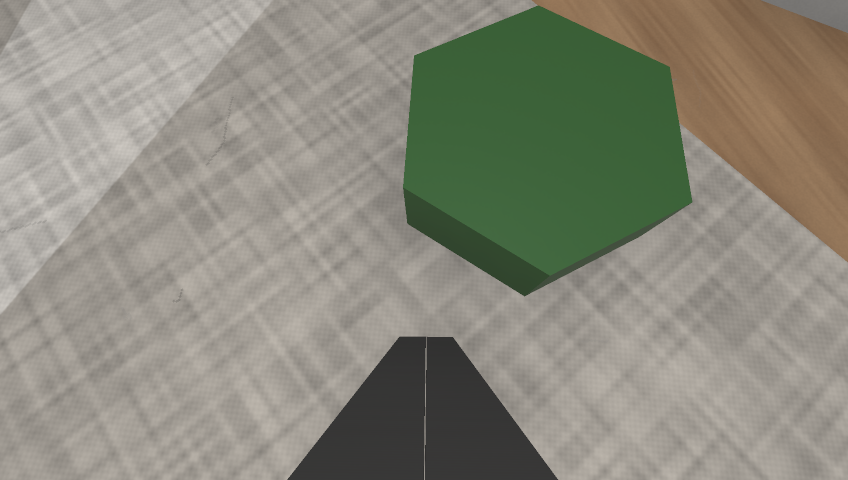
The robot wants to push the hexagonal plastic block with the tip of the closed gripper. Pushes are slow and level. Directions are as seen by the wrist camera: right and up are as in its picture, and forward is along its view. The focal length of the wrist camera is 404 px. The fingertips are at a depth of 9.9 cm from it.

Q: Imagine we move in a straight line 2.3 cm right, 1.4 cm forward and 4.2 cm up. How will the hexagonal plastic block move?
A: It slides along with almost no turn.

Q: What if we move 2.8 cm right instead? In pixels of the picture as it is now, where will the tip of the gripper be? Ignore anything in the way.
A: (539, 356)
